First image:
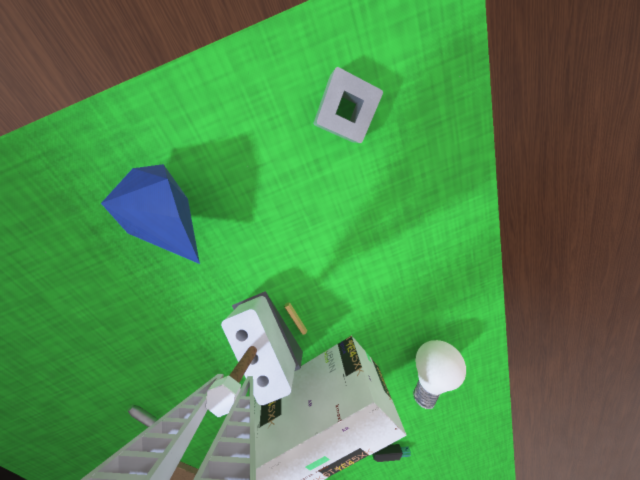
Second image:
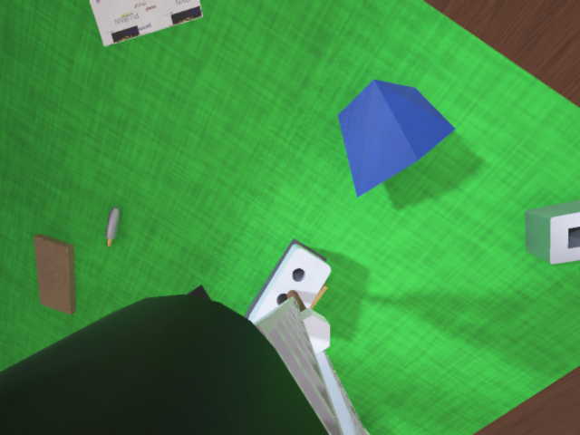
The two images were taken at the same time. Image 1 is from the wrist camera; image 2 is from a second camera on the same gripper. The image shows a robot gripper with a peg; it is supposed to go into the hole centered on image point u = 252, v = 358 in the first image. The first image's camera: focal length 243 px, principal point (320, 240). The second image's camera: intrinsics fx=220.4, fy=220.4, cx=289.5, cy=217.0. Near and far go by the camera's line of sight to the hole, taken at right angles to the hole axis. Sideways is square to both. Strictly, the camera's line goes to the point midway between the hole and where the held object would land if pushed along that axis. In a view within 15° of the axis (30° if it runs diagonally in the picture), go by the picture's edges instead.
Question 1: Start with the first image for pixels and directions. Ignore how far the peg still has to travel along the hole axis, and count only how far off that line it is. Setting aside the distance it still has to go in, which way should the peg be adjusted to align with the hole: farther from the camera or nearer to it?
Farther

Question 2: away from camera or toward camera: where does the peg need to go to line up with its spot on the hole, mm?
away from camera, 6.8 mm

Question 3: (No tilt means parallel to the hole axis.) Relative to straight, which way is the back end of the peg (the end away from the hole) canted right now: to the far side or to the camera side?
Camera side

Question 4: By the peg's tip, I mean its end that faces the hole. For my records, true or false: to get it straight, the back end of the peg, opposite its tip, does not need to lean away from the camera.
False

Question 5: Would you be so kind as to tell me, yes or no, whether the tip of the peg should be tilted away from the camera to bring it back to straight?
No
